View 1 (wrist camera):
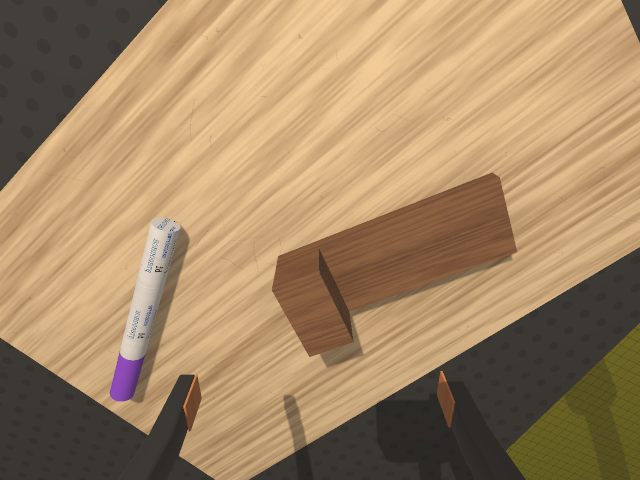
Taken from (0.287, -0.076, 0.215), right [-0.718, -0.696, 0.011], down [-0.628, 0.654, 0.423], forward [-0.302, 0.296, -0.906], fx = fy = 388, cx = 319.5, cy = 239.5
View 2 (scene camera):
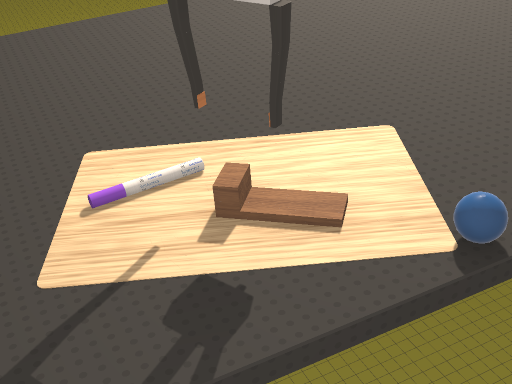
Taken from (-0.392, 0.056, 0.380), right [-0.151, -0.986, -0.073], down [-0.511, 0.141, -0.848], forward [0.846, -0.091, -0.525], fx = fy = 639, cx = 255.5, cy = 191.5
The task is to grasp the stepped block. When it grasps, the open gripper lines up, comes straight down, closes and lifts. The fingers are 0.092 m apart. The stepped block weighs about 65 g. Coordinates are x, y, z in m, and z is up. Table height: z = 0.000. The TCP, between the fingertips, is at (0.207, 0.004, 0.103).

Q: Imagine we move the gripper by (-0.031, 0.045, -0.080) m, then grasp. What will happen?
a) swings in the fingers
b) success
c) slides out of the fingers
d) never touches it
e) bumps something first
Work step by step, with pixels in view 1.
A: Open fingertips: (230, 353) and (376, 351)
Their height above the table: 0.023 m
Way in: clear.
Between the pads: nothing. They close 0.004 m to the side of it.
Answer: d
